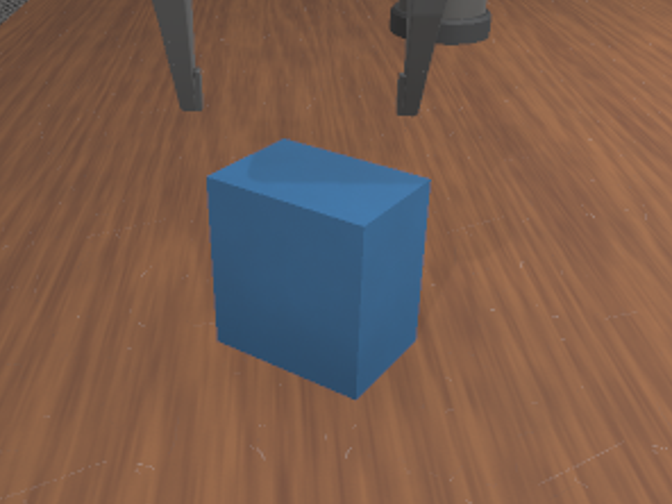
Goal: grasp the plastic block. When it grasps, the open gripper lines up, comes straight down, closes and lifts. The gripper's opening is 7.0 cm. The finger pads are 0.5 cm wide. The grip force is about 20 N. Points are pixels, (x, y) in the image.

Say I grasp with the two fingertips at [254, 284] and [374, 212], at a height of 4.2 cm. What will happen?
It's held firmly, and lifts cleanly.
